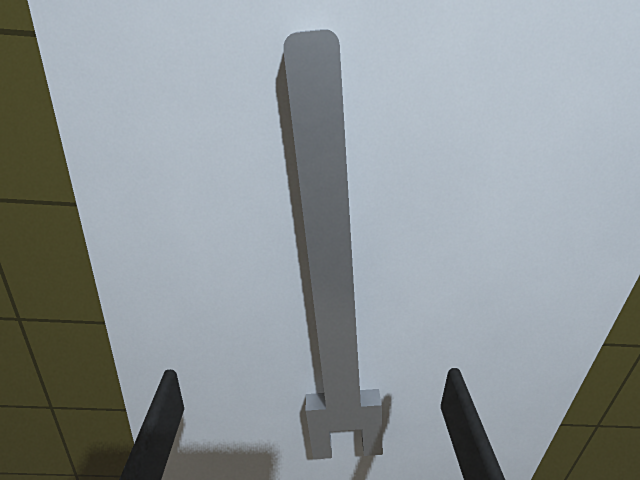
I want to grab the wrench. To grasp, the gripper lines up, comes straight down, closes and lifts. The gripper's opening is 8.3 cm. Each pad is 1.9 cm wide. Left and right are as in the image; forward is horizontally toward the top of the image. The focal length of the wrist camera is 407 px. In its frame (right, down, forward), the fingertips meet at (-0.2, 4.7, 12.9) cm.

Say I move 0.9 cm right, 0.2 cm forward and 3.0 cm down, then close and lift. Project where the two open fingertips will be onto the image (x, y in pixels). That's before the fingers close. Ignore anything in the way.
(228, 321) and (446, 320)

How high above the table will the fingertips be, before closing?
0.4 cm

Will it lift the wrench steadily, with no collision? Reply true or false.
true

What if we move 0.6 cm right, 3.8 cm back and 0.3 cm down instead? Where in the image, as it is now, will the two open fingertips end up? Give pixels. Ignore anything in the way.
(216, 452) and (440, 450)

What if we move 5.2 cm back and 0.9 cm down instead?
(209, 462) and (417, 460)

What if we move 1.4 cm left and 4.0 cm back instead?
(161, 467) and (388, 465)

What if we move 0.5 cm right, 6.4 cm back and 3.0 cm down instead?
(233, 433) and (414, 431)
